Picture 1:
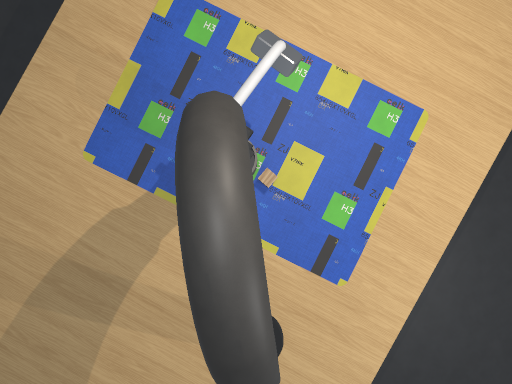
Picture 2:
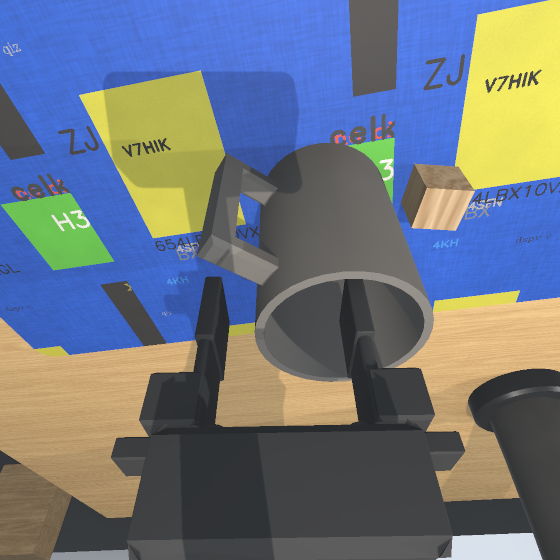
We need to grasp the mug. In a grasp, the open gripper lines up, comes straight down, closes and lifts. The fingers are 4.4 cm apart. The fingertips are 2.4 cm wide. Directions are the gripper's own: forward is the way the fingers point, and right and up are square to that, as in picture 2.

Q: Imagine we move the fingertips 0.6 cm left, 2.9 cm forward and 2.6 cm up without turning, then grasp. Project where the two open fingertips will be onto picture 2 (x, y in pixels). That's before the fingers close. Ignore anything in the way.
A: (208, 199) and (322, 197)

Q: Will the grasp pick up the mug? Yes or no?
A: No

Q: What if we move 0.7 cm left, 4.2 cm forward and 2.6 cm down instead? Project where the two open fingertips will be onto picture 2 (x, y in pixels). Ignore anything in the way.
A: (224, 274) and (312, 272)

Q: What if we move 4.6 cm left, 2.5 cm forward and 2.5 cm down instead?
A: (141, 299) and (234, 297)

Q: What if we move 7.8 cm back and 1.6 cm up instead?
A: (183, 526) and (394, 523)

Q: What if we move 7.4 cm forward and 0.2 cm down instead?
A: (239, 198) and (324, 196)
